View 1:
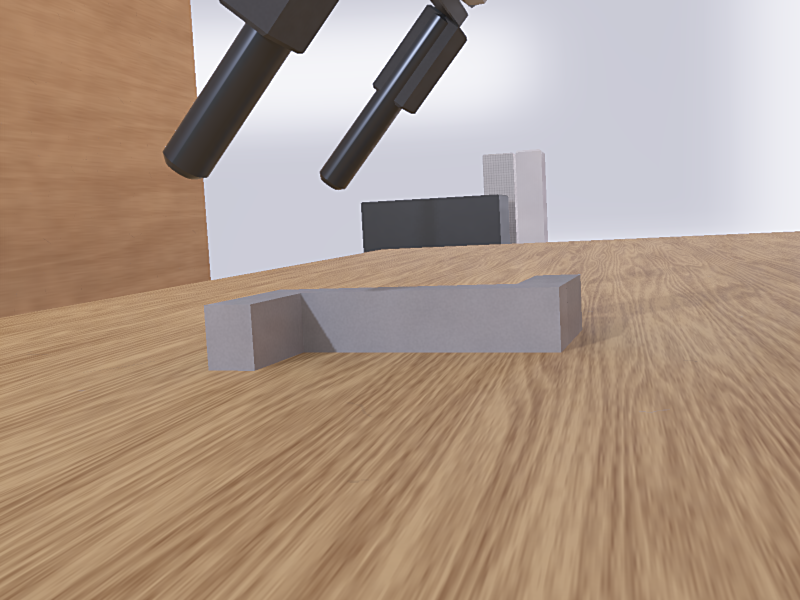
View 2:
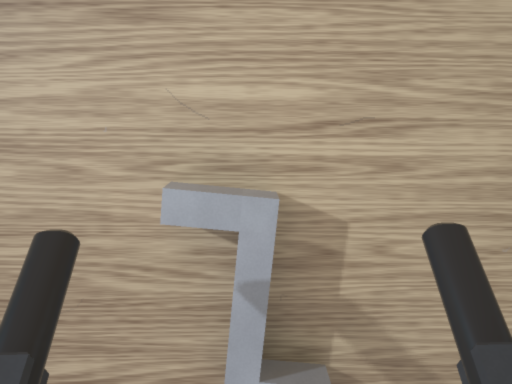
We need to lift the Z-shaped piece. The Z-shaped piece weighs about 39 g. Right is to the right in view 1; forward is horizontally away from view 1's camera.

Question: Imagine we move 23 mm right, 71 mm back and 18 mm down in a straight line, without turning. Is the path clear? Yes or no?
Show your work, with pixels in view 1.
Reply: Path of the gripper's tip: (272, 178) to (329, 238)
Height above the table: 54 mm to 36 mm
Nothing is in the way.
Answer: Yes
